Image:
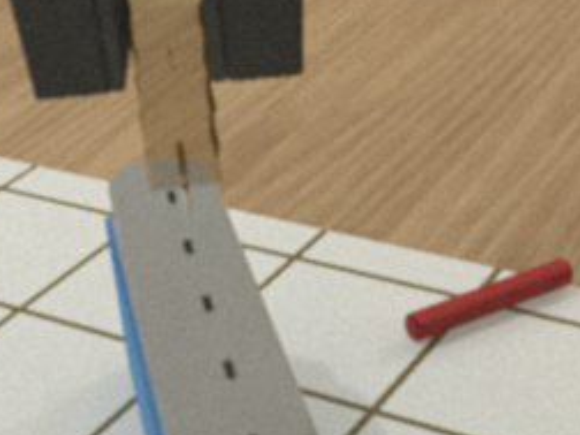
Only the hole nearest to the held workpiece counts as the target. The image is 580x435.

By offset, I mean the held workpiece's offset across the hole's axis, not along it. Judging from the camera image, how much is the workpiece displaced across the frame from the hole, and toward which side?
3 mm toward the left

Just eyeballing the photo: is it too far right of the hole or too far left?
It's too far left.

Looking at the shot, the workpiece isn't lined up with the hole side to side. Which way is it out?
Left
